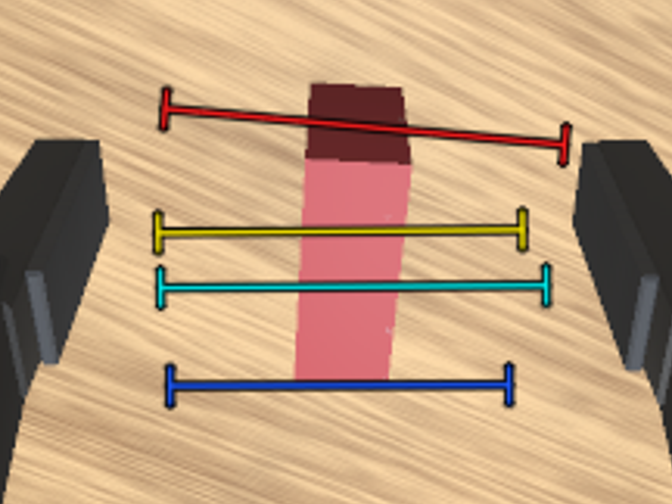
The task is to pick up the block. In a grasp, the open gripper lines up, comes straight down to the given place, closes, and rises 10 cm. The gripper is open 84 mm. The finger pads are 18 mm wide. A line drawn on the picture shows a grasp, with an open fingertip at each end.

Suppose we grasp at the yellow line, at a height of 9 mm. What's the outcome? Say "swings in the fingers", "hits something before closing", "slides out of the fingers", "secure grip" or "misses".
secure grip
